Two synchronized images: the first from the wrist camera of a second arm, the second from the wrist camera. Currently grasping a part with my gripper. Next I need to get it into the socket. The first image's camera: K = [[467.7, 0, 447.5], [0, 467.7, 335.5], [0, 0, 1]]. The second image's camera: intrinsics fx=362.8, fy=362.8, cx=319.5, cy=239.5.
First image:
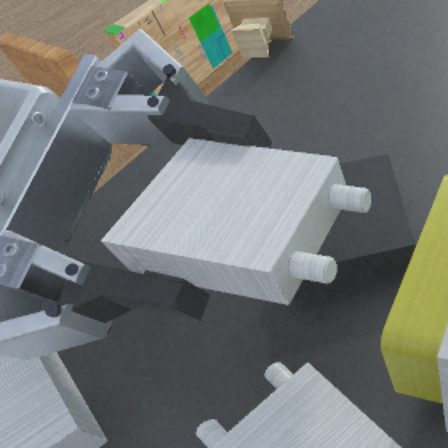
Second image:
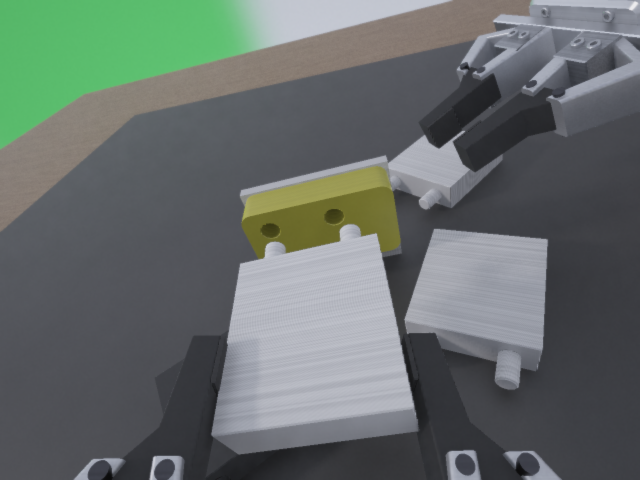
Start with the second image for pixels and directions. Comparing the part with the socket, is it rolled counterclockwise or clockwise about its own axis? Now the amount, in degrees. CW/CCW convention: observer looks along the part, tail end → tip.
1° counterclockwise
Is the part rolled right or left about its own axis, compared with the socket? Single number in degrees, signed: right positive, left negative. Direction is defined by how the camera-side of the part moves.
-1
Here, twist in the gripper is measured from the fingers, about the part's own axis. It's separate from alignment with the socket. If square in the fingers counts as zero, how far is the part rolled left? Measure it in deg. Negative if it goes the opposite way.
+16
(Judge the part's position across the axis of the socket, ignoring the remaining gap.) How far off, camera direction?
11.5 mm too close to the camera.
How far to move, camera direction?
11.5 mm away from the camera.
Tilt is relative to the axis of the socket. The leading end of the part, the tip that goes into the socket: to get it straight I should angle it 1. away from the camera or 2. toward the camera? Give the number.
1
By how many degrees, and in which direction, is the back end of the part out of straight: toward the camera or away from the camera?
2°, away from the camera
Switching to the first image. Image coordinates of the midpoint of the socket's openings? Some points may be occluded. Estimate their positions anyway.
[426, 248]
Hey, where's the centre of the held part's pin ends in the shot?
[350, 234]
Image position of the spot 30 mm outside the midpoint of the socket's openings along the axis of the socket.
[349, 234]
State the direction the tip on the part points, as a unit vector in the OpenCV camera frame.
[0.96, 0.19, -0.20]
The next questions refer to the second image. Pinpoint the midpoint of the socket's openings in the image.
[301, 224]
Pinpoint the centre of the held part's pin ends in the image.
[312, 239]
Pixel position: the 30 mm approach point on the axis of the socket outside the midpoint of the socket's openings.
[300, 267]
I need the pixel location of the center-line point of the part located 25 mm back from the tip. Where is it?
[313, 285]
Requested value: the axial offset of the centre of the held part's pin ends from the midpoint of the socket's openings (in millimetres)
24.5
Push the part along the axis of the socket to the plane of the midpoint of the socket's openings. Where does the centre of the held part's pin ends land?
[311, 205]
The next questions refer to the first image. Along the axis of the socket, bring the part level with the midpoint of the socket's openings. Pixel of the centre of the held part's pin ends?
[418, 247]
